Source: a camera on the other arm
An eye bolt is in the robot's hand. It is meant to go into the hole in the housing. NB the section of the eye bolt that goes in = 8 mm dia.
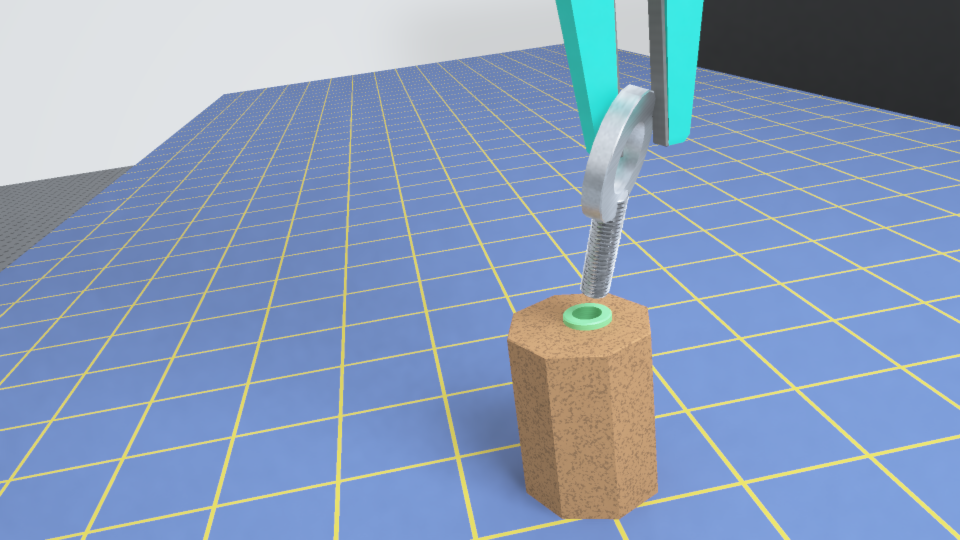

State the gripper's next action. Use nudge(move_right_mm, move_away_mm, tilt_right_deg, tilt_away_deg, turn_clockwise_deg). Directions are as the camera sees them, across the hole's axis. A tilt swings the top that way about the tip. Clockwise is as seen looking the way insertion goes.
nudge(-2.5, 2.2, -11, 19, 0)
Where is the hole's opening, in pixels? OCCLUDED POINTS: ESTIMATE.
[587, 312]
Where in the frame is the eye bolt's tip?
[594, 289]
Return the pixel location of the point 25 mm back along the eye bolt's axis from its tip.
[608, 216]
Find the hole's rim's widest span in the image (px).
30
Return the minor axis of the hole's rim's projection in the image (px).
13
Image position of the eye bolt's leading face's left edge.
[580, 288]
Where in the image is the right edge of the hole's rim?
[602, 311]
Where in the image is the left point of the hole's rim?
[572, 313]
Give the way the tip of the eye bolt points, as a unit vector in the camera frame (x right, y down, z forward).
[-0.03, 0.75, 0.67]
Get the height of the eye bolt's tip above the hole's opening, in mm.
7.8
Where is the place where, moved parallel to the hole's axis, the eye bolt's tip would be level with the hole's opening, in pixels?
[596, 315]
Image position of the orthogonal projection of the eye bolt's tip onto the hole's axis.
[584, 287]
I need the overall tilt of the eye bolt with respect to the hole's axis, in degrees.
22
